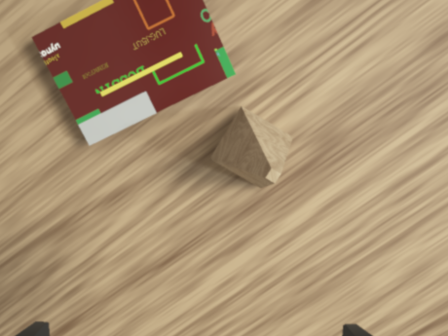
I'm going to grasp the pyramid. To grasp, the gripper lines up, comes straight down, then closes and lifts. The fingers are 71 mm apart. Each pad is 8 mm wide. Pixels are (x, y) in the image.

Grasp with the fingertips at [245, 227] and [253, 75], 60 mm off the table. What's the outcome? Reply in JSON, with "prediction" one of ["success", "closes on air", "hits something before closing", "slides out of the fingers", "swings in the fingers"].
{"prediction": "slides out of the fingers"}
